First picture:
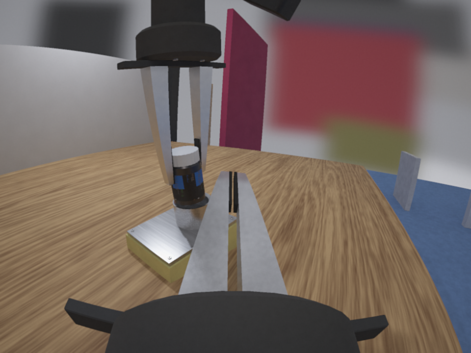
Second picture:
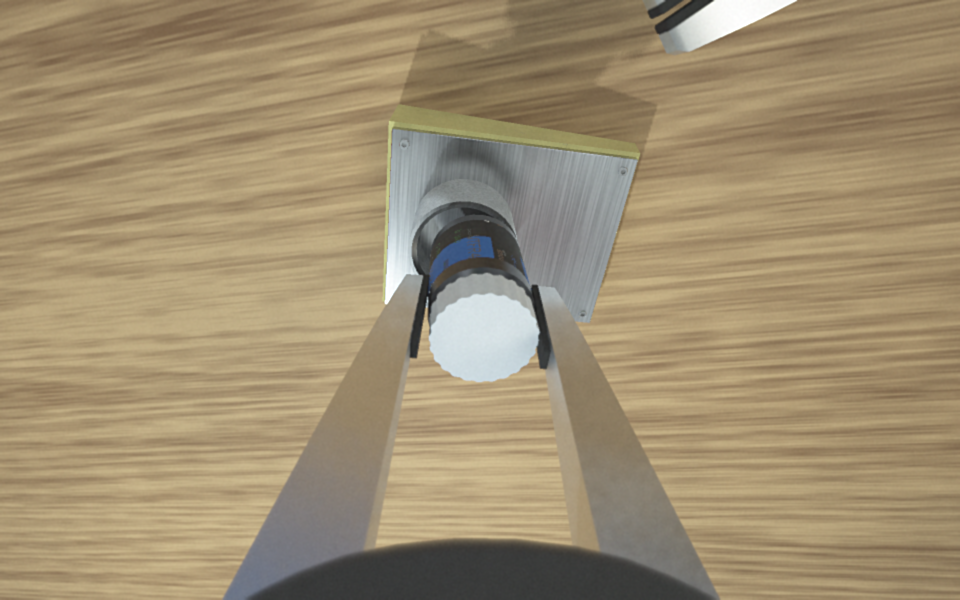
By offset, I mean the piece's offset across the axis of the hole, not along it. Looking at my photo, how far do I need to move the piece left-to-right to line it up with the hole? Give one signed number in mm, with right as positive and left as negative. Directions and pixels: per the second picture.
-5 mm
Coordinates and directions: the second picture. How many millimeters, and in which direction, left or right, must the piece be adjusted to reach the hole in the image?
5 mm, left
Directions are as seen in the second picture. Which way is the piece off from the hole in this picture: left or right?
right
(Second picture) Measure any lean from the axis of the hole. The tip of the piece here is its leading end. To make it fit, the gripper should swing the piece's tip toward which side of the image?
Right
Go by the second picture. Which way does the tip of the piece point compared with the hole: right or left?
Left
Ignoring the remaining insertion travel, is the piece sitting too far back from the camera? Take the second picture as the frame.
No.
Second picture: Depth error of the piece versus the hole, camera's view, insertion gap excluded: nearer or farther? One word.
nearer
